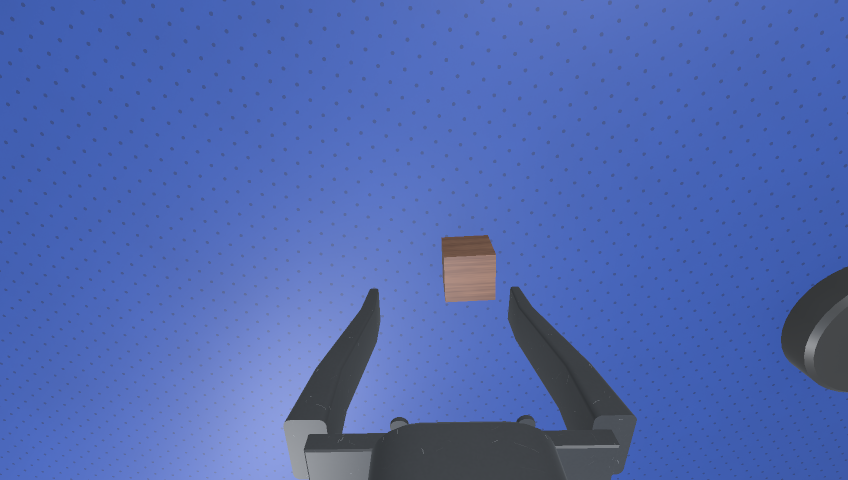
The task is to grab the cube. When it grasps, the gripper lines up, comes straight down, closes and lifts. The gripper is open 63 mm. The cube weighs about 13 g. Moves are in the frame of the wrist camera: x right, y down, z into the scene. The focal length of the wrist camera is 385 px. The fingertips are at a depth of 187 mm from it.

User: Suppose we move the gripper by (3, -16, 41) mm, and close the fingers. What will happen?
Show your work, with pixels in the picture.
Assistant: Open fingertips: (392, 266) and (498, 265)
Their height above the table: 7 mm
Way in: clear.
The fingers overlap it by 21 mm from their tips.
Width at the pads: 27 mm
Once gripped, the pads press on it head-on.
Weight: about 13 g
Center of mass: (467, 267), 2 mm horizontally from the middle of where it's gripped
The pads can hold that.
Answer: It's held firmly, and lifts cleanly.

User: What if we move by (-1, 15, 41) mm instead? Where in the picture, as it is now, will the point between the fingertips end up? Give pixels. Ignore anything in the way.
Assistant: (438, 318)
